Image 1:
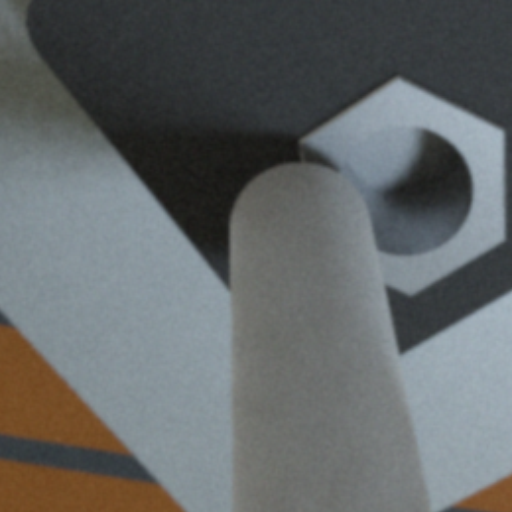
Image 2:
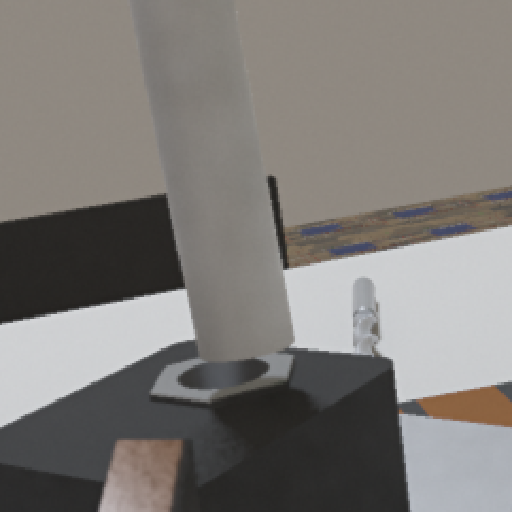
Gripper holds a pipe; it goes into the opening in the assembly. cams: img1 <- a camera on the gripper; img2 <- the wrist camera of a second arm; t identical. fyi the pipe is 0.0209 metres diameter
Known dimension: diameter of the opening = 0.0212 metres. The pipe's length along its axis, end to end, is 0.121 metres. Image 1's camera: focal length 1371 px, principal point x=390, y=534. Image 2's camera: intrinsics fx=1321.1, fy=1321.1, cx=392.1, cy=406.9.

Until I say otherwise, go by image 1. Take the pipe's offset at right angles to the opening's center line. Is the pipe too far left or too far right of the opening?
left
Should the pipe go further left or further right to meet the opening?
right
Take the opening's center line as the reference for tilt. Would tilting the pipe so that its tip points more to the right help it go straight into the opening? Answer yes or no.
yes
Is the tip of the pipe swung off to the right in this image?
No.
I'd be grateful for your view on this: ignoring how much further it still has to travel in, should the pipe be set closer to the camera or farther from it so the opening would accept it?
closer
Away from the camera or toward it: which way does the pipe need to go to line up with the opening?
toward
